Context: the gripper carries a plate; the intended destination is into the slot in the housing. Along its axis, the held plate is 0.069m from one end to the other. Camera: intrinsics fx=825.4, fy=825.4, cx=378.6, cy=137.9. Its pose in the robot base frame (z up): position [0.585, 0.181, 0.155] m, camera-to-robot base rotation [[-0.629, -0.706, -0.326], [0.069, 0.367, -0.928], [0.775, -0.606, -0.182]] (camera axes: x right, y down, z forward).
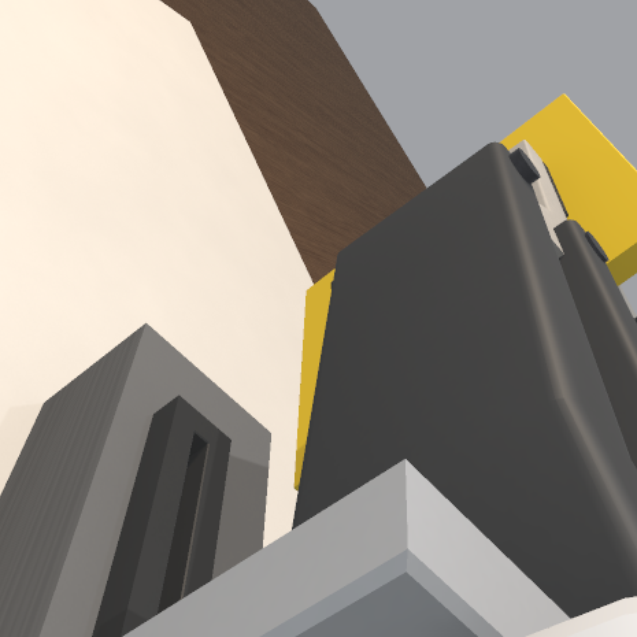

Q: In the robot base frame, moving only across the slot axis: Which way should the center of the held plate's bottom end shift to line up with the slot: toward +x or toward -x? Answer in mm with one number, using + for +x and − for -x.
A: -13
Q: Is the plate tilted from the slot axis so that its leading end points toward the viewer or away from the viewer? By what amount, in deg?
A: 0°
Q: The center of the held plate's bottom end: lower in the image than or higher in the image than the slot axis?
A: higher
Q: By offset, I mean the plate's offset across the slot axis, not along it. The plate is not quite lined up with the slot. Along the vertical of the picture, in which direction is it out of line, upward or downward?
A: Upward
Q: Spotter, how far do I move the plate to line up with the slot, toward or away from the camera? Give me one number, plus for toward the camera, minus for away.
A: -7 mm
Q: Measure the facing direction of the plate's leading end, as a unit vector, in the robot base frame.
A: [0.00, 0.01, -1.00]
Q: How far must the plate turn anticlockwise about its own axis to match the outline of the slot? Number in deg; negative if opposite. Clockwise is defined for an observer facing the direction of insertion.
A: 2
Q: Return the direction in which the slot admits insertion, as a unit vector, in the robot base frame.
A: [0.00, 0.00, -1.00]
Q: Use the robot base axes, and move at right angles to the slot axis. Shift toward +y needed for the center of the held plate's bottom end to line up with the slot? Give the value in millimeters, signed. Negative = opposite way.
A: 0
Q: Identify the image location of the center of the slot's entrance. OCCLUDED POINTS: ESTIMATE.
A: [182, 541]
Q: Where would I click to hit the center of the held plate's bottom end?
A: [307, 378]
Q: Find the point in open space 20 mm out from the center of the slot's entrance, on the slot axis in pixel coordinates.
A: [258, 487]
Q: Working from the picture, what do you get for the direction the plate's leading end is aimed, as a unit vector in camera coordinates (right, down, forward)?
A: [-0.77, 0.61, 0.17]
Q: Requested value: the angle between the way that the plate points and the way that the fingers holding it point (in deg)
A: 94
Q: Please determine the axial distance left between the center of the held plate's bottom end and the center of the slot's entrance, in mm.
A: 44
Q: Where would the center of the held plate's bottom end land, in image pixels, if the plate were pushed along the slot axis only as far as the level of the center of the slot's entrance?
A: [135, 504]
